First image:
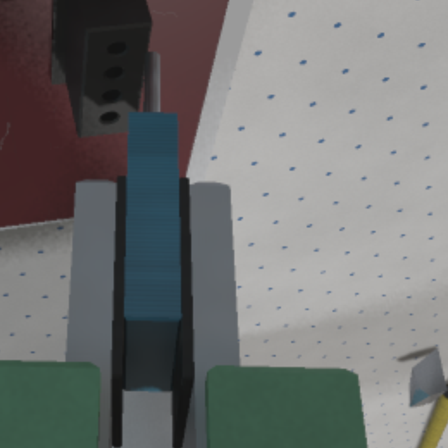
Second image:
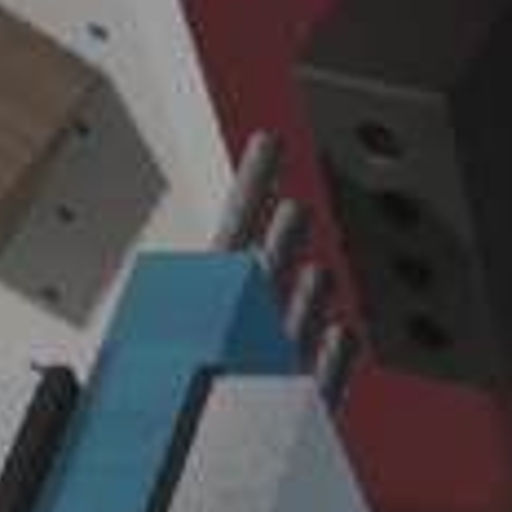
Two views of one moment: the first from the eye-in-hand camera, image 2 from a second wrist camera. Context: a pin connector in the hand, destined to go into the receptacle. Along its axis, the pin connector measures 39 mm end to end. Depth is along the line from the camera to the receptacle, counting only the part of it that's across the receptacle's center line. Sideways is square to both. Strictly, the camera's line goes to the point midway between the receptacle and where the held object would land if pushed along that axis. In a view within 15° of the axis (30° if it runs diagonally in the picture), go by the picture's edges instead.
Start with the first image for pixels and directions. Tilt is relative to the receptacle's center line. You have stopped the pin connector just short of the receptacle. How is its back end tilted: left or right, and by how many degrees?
Left, 12°
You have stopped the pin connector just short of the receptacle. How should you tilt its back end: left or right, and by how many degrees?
Right, 12°
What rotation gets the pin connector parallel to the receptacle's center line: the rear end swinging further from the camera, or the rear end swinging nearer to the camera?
further
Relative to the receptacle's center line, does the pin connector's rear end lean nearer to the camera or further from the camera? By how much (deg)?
3° nearer
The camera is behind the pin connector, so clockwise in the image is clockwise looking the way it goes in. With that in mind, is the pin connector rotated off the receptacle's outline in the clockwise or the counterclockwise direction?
It's rotated off in the counterclockwise direction.
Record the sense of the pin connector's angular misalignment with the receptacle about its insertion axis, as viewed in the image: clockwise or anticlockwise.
anticlockwise
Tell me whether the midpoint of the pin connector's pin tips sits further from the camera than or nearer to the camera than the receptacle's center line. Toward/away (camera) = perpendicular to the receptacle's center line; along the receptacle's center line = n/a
further
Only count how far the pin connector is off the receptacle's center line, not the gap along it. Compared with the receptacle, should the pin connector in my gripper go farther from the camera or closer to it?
It should go closer to the camera.
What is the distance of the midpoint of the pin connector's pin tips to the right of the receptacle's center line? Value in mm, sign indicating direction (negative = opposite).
4.9
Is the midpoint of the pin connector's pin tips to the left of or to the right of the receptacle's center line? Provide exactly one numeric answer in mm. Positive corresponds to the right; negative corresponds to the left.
4.9
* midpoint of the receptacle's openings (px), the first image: (113, 85)
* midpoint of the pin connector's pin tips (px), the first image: (150, 91)
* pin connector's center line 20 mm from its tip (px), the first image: (150, 215)
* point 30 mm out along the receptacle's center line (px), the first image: (161, 277)
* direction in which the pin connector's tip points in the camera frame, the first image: [0.03, -0.80, 0.60]
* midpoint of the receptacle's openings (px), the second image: (403, 243)
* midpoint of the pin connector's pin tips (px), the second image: (308, 244)
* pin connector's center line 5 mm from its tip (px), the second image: (287, 306)
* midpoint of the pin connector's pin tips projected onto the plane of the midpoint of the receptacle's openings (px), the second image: (321, 225)
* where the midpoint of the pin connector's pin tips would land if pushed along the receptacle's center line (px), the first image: (148, 81)
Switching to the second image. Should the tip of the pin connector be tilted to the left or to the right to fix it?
The tip should be tilted to the right.
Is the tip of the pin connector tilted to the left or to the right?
The tip is tilted to the left.
